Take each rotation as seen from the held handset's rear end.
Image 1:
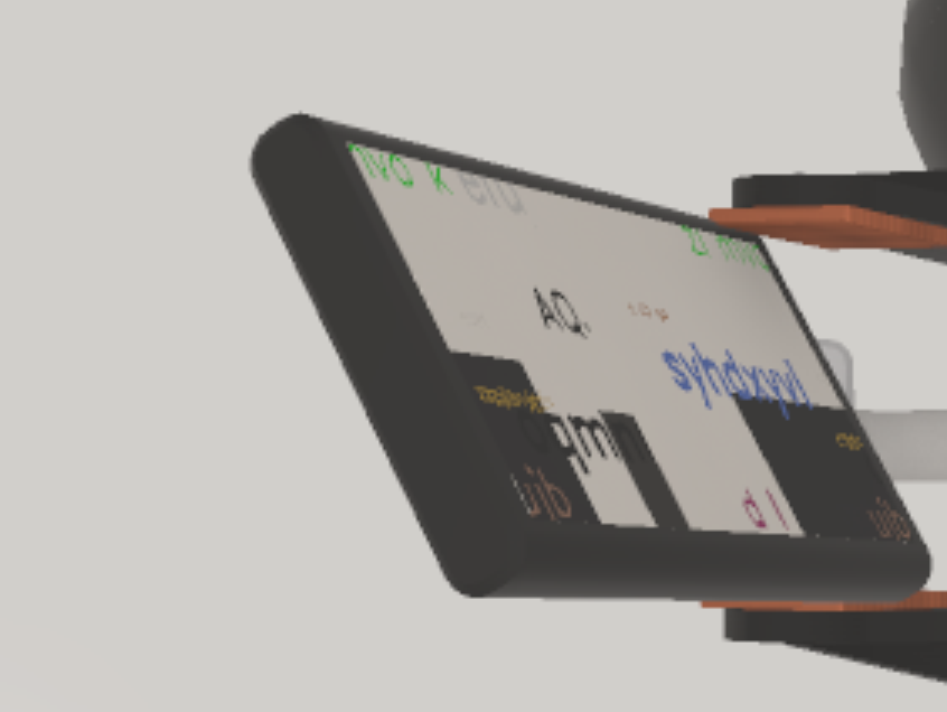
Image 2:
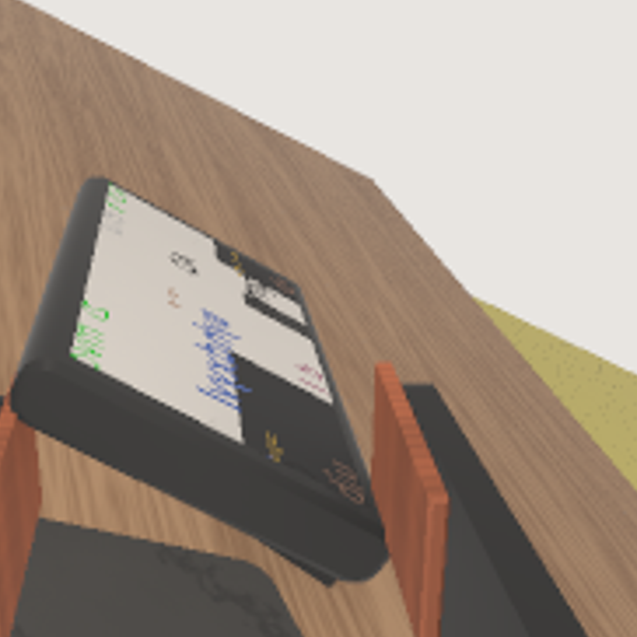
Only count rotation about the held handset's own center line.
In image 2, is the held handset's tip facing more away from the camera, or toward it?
Away
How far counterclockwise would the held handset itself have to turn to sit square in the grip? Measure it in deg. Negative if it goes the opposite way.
31.3
